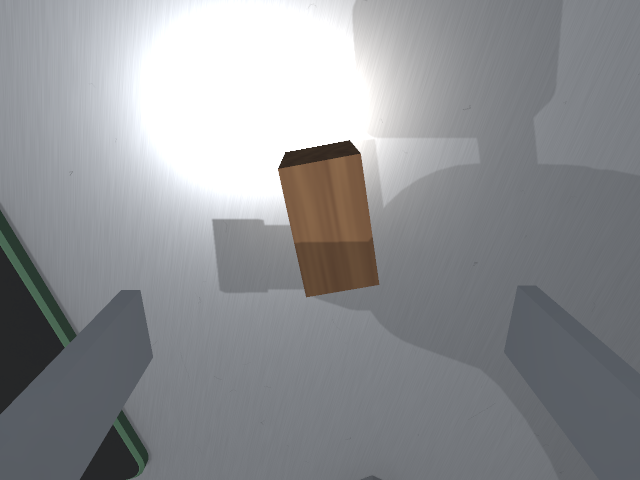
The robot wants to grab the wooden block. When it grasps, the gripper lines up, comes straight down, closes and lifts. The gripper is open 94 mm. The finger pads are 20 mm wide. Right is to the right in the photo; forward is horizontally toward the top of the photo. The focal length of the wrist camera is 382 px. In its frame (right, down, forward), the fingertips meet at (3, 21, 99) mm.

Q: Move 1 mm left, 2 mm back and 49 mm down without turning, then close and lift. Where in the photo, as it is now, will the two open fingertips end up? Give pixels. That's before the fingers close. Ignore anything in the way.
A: (197, 256) and (445, 254)

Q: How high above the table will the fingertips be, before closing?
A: 11 mm

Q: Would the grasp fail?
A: No.
